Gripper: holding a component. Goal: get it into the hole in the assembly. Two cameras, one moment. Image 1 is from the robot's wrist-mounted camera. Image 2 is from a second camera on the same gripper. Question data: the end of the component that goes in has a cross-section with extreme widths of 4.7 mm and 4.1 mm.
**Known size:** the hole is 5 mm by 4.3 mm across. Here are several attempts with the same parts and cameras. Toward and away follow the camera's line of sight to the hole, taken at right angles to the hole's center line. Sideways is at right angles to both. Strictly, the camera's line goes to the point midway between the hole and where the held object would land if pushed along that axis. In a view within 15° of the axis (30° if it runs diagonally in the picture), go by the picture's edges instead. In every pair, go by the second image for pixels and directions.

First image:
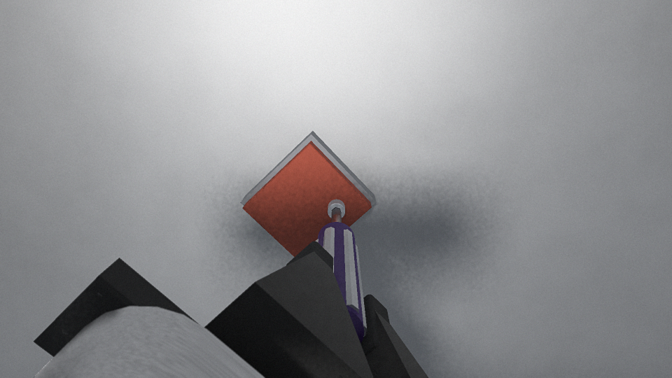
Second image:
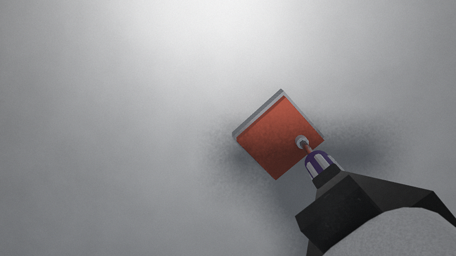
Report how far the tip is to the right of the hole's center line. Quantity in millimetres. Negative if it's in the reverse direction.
0.0
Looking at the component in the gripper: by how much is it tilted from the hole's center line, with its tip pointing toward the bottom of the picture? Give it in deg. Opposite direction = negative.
0
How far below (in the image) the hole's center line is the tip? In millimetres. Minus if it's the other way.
0.0
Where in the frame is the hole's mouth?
x=302, y=143

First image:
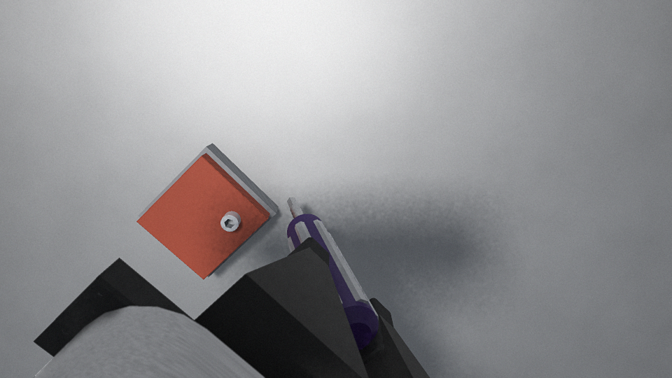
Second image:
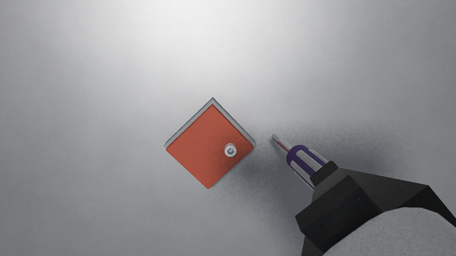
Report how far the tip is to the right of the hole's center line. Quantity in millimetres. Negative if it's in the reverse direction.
32.3
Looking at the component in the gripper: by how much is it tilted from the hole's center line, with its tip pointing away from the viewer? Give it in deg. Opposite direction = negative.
-10
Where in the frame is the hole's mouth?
x=230, y=151

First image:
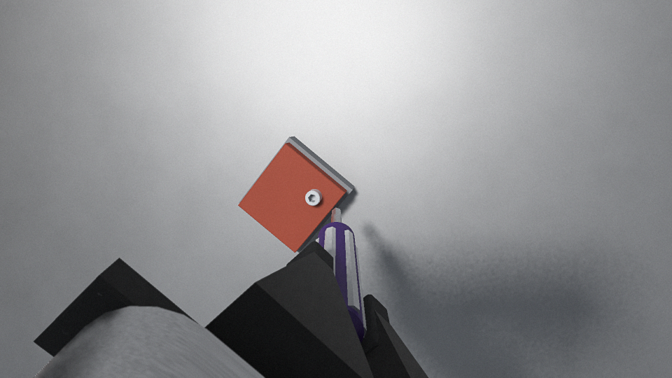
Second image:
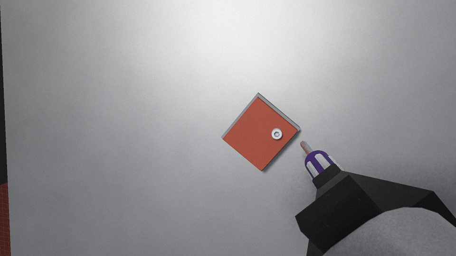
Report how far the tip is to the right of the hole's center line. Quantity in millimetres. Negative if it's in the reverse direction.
17.9
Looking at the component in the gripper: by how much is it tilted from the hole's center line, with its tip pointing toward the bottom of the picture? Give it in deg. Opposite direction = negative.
-7
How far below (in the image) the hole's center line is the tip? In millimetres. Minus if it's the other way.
0.7
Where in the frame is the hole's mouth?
x=276, y=134

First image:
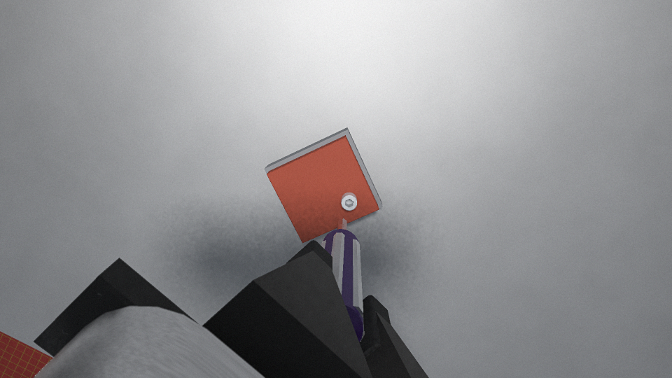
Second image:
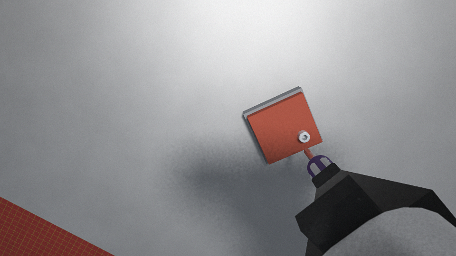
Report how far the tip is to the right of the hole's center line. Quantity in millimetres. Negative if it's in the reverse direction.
-3.4
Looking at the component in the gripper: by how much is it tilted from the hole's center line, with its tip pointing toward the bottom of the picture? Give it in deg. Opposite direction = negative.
2
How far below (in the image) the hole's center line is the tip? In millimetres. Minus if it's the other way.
3.6
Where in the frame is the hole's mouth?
x=304, y=137

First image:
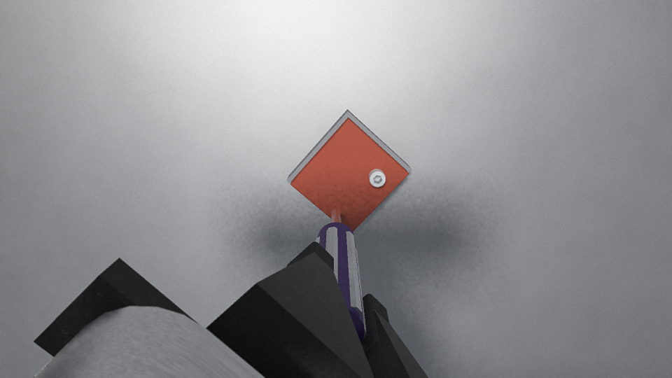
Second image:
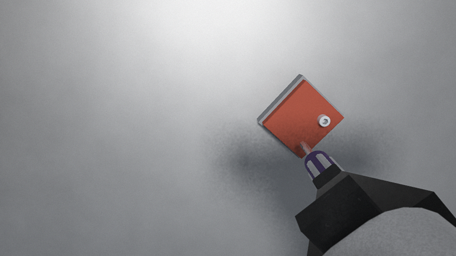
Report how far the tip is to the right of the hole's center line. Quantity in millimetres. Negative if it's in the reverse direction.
-21.8
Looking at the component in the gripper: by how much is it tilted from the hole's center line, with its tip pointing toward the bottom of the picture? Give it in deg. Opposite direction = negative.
0
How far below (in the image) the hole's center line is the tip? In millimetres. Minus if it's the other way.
10.7
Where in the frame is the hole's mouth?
x=325, y=121
